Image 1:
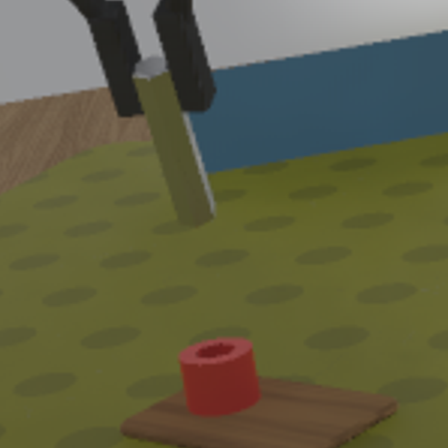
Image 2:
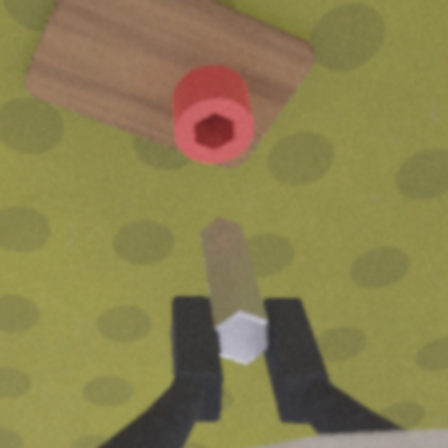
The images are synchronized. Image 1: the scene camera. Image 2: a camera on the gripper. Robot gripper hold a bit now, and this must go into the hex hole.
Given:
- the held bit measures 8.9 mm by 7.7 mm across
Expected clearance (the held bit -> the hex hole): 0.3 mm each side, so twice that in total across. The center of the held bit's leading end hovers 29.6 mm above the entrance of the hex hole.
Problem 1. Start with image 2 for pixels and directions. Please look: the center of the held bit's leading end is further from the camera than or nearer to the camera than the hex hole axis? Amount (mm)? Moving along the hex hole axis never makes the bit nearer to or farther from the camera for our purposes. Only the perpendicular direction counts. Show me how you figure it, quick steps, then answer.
Image 2: tip at (221, 238), hex hole at (214, 131)
Image 1: tip at (198, 217), hex hole at (215, 350)
Let g be the gap along the axis, d the offset away from image 2's camera, and s the offset to the right in image 2
s ≈ -1.1 mm
In image 2 it looks 19.3 mm out along the axis: 0.61 g + 0.8 d = 19.3
In image 1 it looks 28.6 mm out along the axis: 0.95 g + 0.31 d + 0.06 s = 28.6
Solving: g = 29.7 mm, d = 1.5 mm
=> further, 1.5 mm

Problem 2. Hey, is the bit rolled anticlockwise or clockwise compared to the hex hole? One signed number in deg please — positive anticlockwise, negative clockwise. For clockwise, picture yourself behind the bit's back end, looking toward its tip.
5

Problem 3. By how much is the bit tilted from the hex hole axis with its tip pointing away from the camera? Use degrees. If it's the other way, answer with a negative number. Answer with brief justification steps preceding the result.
Tip at (221, 238)
30 mm back along its center line: (237, 310)
If it were straight, that would be at (237, 364)
The difference has a component of 43.9 px nearer to the camera
At about 4.02 px/mm, that's 43.9 / 4.02 = 10.9 mm
Its back end leans asin(10.9 / 30) = 21° that way, so its tip points further from the camera
=> 21

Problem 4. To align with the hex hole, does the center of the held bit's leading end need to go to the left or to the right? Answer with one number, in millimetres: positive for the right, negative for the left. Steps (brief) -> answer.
Tip at (221, 238), hex hole at (214, 131)
Gap along the axis ≈ 29.6 mm
Pushed straight in, it lands at (209, 139)
Its miss has a component of 5.5 px to the left
Scale that way ≈ 4.88 px/mm
Offset = 5.5 / 4.88 = 1.1 mm
=> 1.1
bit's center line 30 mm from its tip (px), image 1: (162, 103)
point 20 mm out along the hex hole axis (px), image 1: (199, 262)
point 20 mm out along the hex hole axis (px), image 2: (222, 196)
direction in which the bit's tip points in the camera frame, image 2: [0.02, -0.47, 0.88]
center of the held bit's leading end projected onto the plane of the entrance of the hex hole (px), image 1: (221, 347)

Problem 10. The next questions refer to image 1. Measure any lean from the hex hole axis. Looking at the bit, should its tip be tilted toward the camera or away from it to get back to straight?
toward

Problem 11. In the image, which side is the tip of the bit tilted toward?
Right
